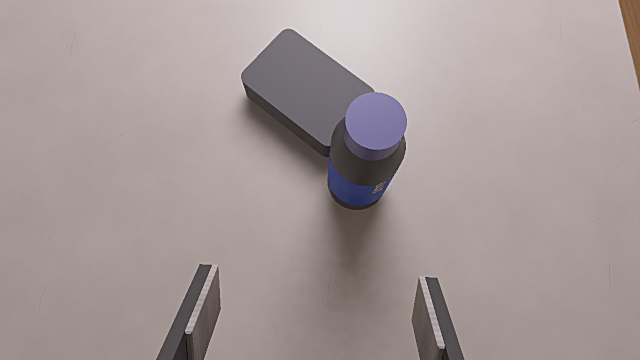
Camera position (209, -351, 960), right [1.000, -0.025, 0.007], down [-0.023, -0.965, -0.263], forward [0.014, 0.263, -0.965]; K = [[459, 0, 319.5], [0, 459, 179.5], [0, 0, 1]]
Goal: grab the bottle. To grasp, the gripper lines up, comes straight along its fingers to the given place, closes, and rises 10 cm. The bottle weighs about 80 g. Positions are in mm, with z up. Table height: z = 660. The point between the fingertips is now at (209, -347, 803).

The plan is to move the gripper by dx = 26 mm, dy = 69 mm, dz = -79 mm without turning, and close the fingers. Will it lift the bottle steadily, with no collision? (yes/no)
yes

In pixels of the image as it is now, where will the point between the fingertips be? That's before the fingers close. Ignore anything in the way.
(361, 163)
